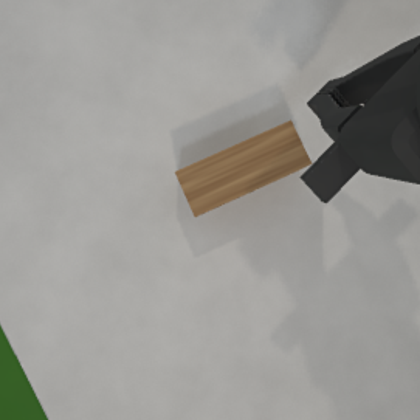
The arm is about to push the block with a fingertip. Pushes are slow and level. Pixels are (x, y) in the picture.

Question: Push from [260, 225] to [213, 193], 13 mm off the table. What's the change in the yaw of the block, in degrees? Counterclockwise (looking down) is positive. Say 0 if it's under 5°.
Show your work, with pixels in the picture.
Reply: In the picture, it goes mostly left.
The center of mass is at [240, 171].
The push's line passes below the center of mass.
Pushing left, below the center of mass, turns it clockwise.
Answer: -26
